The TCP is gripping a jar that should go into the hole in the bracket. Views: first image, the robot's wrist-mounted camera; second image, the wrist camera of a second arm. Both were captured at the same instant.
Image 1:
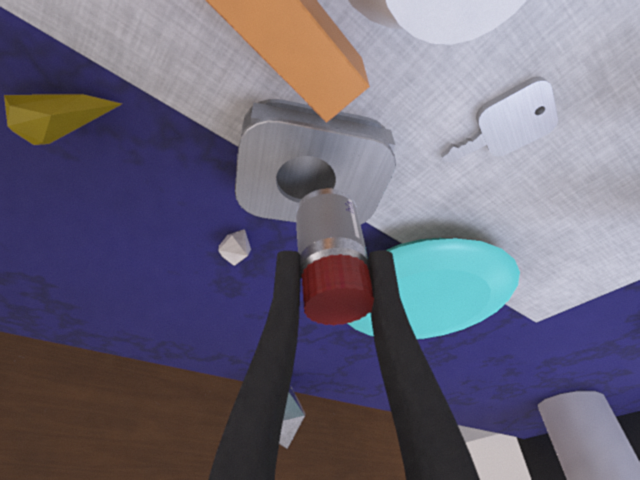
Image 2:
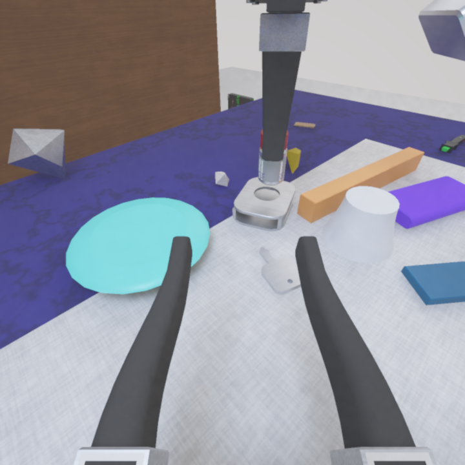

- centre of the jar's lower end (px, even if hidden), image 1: (325, 208)
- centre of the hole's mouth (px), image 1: (306, 181)
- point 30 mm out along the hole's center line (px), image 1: (307, 234)
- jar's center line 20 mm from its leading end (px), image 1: (331, 248)
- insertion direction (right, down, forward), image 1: [-0.04, -0.76, 0.65]
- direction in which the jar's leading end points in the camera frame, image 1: [-0.08, -0.76, 0.65]
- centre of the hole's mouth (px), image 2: (266, 193)
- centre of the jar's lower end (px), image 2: (270, 179)
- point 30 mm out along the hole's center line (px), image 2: (269, 164)
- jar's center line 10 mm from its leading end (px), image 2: (271, 169)
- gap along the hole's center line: 19.3 mm
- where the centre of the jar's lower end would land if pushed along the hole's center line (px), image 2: (269, 197)
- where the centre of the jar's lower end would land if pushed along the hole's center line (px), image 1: (323, 175)

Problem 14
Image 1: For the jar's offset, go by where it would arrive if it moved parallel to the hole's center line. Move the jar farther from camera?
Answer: Yes

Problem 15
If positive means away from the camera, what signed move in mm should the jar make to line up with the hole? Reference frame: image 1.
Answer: +2.4 mm

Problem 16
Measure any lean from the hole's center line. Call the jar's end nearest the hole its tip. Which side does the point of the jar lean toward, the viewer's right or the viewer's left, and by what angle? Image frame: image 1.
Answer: The viewer's left, 3°

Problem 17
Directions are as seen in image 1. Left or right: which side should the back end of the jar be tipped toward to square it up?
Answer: Left

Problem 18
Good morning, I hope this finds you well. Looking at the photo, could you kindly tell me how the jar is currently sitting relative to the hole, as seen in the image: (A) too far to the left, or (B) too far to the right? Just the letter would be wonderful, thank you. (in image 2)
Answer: B

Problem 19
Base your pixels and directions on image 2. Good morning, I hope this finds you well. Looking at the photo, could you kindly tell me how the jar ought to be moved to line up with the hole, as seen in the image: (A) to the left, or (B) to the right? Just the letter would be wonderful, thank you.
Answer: A
